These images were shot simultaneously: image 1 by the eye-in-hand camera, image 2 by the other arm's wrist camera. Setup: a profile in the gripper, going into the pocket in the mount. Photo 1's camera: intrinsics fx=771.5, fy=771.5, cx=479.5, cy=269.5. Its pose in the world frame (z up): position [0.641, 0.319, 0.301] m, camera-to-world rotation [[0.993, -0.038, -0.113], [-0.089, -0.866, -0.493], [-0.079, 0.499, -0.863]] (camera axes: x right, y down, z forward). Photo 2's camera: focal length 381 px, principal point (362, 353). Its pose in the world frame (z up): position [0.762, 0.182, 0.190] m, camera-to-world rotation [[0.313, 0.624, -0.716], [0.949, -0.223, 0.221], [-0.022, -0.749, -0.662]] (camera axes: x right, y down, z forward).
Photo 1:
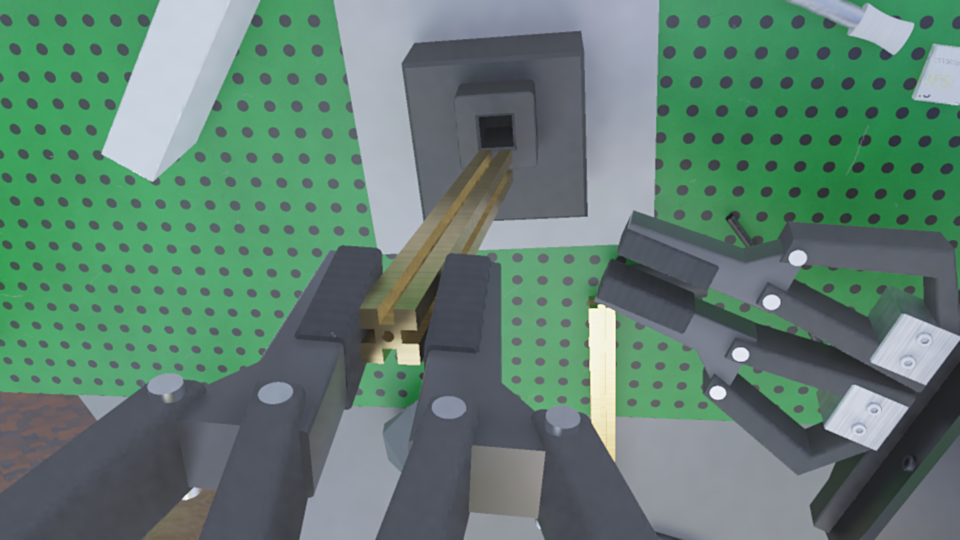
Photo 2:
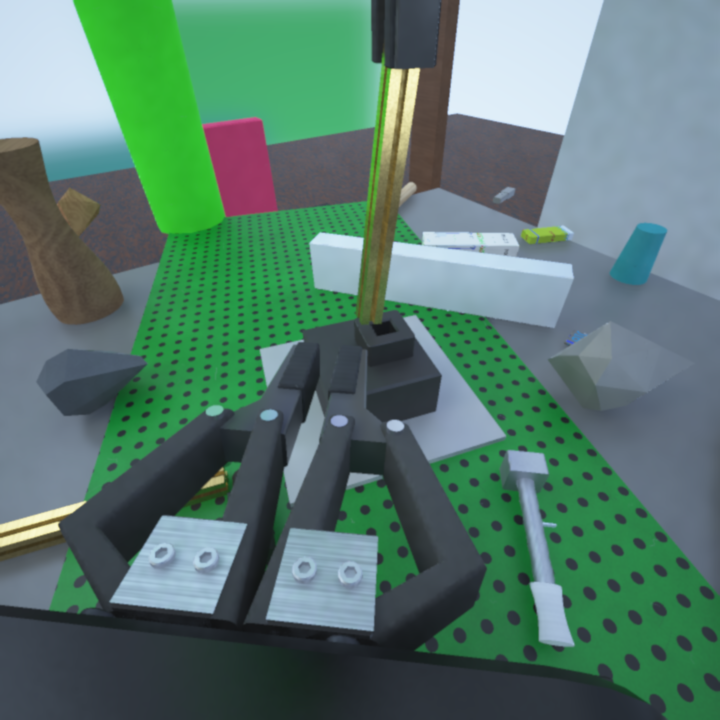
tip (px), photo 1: (496, 165)
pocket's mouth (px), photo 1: (496, 132)
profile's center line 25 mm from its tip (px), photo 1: (483, 186)
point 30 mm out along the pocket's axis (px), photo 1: (489, 170)
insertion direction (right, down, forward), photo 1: [0.08, -0.50, 0.86]
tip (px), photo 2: (368, 318)
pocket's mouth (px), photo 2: (383, 326)
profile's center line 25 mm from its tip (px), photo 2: (374, 270)
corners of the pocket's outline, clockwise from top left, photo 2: (370, 323), (389, 318), (397, 330), (377, 335)
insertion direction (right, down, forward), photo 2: [0.02, 0.75, 0.66]
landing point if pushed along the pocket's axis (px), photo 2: (368, 330)
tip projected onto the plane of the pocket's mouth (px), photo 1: (497, 157)
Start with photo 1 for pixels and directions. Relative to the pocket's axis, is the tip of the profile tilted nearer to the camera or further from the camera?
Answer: further
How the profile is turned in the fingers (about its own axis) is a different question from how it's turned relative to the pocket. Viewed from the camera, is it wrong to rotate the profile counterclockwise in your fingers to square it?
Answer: Yes
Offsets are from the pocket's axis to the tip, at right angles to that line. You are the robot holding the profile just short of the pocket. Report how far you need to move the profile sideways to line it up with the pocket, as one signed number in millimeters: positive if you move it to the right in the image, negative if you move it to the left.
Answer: -2 mm
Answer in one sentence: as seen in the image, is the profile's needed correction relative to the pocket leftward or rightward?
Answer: Its needed correction is leftward.
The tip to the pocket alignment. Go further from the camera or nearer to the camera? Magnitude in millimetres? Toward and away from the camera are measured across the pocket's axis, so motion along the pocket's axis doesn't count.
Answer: 8 mm nearer
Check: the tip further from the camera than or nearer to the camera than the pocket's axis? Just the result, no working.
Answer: further
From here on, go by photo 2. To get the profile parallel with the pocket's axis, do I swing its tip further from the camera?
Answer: yes
